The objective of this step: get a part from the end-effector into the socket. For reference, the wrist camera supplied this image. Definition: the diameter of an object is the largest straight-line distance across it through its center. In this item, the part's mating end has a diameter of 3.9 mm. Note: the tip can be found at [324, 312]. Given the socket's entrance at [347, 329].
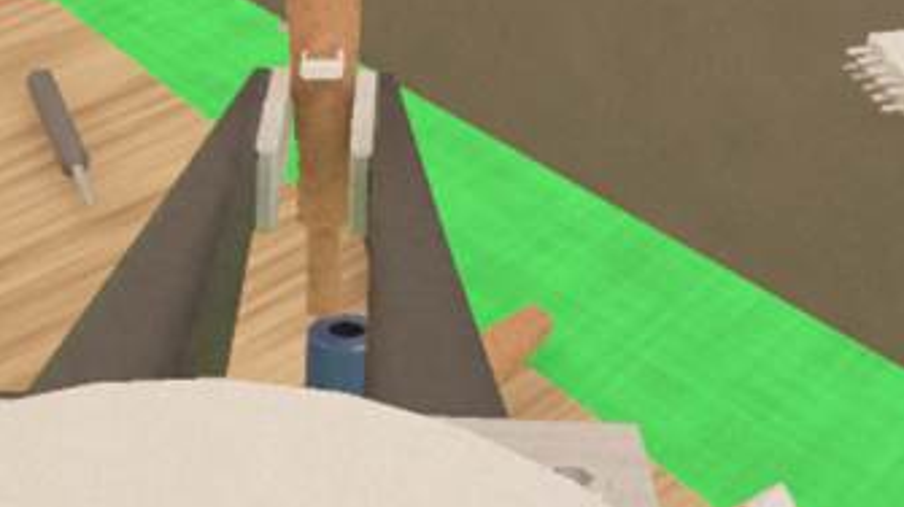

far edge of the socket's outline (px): [347, 321]
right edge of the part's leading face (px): [341, 312]
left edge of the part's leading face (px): [306, 312]
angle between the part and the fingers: 95°
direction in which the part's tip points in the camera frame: [0.00, 1.00, 0.09]
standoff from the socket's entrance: 2 mm
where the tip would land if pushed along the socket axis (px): [323, 325]
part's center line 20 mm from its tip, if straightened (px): [330, 143]
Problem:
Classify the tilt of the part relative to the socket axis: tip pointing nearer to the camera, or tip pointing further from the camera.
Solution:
nearer
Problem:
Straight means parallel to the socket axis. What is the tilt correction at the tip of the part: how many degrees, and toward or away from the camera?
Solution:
5° away from the camera
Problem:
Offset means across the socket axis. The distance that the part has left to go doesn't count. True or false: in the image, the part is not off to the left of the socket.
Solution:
False
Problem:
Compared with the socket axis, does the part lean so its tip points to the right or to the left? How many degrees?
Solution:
2° right
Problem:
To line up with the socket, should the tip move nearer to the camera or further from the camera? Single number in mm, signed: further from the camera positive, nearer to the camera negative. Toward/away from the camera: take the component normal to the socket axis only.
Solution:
-1
